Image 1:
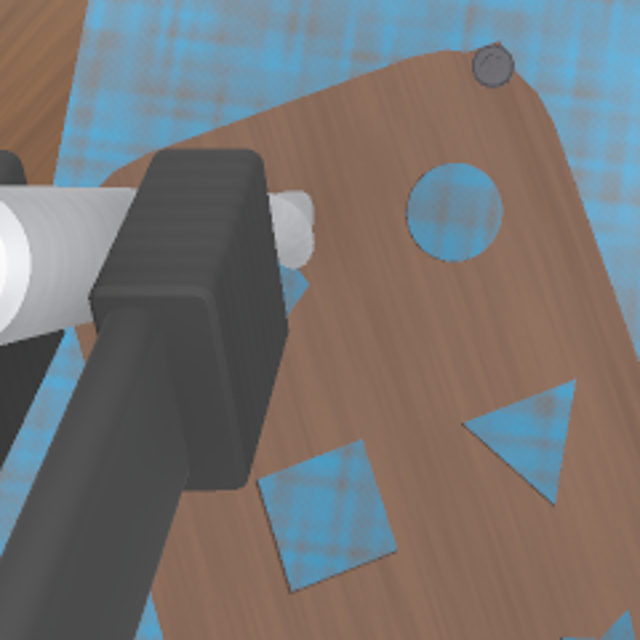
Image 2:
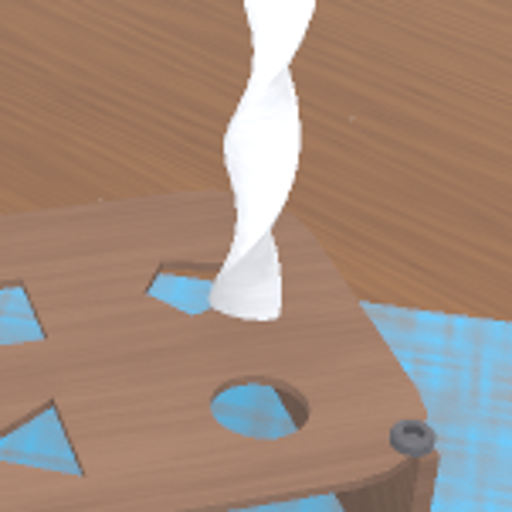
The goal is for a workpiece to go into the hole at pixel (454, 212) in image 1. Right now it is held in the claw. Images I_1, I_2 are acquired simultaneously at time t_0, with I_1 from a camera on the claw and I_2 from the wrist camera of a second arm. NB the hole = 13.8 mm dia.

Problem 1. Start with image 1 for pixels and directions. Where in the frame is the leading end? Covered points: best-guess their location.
(294, 229)
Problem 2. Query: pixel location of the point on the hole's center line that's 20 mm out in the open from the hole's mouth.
(438, 214)
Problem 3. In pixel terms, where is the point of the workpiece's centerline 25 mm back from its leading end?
(254, 234)
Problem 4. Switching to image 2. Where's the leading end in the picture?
(244, 308)
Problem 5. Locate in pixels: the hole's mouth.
(259, 406)
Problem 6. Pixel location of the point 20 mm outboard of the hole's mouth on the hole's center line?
(272, 288)
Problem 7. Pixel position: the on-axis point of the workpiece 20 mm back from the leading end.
(256, 195)
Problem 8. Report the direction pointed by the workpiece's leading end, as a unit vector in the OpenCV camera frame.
[-0.02, 0.81, 0.59]
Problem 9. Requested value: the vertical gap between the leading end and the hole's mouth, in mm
0.2 mm
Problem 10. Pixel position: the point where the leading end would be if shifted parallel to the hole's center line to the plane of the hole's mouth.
(244, 309)
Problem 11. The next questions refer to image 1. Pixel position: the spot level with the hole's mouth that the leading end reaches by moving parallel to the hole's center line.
(295, 229)
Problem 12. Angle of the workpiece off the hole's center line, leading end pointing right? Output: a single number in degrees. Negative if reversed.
-1
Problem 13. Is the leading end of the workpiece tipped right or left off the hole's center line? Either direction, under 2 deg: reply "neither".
neither
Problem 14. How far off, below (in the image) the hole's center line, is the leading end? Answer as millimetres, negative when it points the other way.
+2.4
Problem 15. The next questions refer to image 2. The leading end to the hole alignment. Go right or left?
right
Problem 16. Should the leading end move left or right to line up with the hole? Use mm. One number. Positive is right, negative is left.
+3.6
